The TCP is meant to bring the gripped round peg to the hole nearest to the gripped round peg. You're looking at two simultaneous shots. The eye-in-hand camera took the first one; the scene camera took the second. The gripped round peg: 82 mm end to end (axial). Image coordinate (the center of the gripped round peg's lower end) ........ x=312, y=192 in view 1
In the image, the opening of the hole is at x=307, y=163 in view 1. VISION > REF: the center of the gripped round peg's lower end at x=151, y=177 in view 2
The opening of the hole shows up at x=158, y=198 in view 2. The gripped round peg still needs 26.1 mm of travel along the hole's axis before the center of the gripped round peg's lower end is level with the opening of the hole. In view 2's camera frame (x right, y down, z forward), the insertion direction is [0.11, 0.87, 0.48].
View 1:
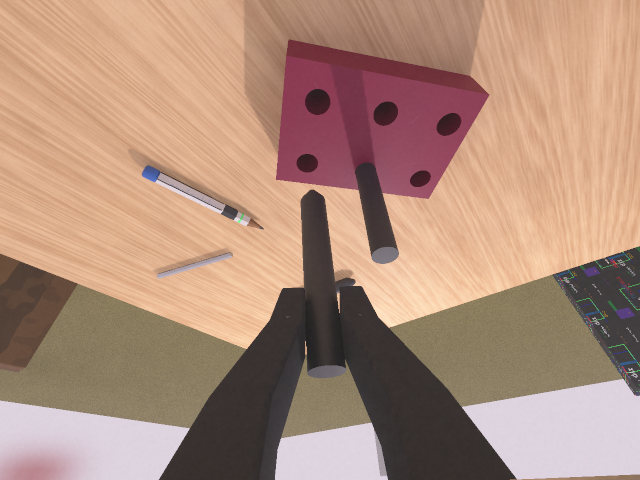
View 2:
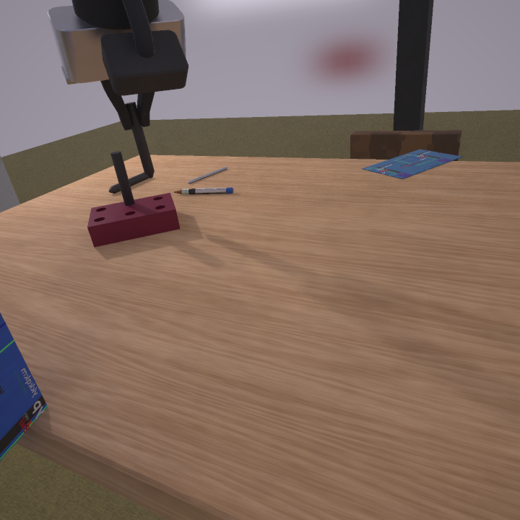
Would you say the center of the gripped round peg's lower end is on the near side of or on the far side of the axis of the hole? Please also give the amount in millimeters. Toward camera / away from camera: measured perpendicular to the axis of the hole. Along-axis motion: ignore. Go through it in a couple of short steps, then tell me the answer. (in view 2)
View 2: tip at x=151, y=177, hole at x=158, y=198
View 1: tip at x=312, y=192, hole at x=307, y=163
Let g be the gap along the axis, d the offset away from view 2's camera, and s the offset to the right in view 2
s ≈ -2.1 mm
In view 2 it looks 24.4 mm out along the axis: 0.95 g + 0.31 d = 24.4
In view 1 it looks 13.3 mm out along the axis: 0.55 g + 0.83 d - 0.12 s = 13.3
Solving: g = 26.2 mm, d = -1.7 mm
Answer: Near side, 1.7 mm

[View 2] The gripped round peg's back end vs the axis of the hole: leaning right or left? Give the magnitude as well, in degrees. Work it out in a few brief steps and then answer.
Tip at x=151, y=177
50 mm back along its center line: x=138, y=133
If it were straight, that would be at x=140, y=133
The difference has a component of 1.9 px left
At about 0.94 px/mm, that's 1.9 / 0.94 = 2.0 mm
Its back end leans asin(2.0 / 50) = 2° that way, so its tip points right
Answer: Left, 2°
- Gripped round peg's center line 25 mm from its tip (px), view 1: x=315, y=230
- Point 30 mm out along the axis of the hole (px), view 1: x=307, y=199
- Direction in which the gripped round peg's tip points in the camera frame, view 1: [-0.07, -0.75, 0.66]
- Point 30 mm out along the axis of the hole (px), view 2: x=152, y=173
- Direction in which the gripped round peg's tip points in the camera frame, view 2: [0.15, 0.86, 0.48]
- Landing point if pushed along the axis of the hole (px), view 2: x=156, y=199
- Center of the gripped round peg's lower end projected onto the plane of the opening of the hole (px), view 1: x=311, y=161
